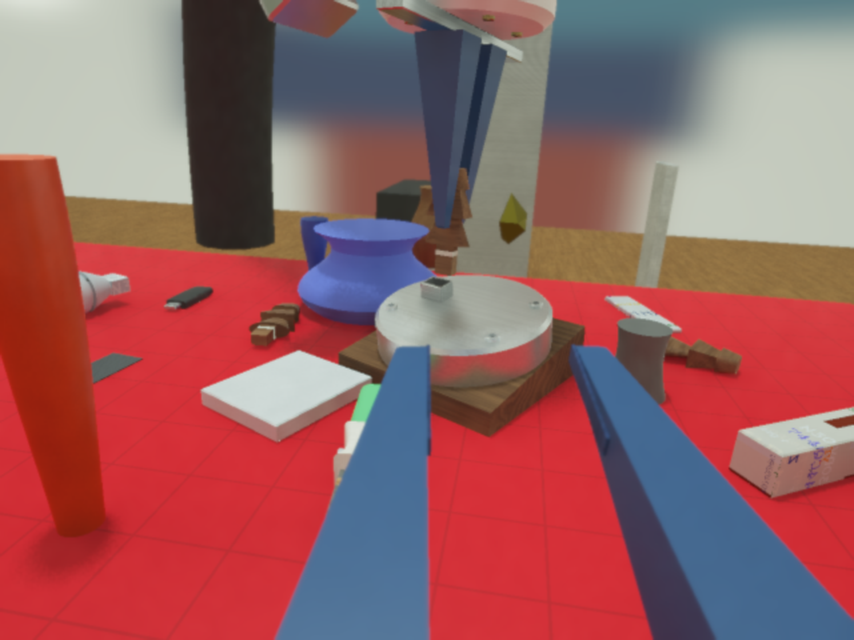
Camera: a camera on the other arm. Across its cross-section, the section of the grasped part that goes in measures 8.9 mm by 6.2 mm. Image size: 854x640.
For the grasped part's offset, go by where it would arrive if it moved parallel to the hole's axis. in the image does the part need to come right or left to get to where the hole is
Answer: left

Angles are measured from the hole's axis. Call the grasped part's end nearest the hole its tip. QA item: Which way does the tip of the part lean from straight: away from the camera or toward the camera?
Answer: The tip leans 9° toward the camera.

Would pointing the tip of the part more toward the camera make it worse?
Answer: Yes

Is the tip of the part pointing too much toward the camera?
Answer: Yes

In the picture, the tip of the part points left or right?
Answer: left

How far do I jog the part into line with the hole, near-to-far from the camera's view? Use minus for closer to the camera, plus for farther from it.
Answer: -3.2 mm
